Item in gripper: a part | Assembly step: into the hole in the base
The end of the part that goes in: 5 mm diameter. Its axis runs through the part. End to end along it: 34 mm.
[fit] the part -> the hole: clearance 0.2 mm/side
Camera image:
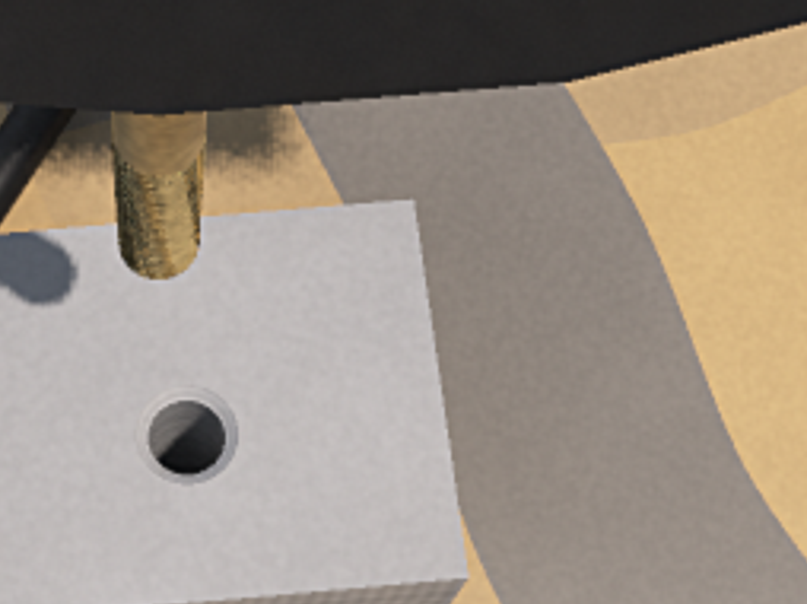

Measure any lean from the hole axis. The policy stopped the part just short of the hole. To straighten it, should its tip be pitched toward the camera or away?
Its tip should be pitched toward the camera.
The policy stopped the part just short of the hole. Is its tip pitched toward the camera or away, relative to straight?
Its tip is pitched away from the camera.
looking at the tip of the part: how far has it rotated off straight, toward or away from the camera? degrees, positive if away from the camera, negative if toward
+2°
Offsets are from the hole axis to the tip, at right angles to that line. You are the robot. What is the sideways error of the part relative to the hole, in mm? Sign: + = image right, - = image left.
-2.3 mm
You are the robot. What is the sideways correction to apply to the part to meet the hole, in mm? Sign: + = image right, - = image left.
+2.3 mm
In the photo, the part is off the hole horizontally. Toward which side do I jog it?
The right side
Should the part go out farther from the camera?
No
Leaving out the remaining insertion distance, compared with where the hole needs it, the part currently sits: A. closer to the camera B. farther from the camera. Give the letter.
B
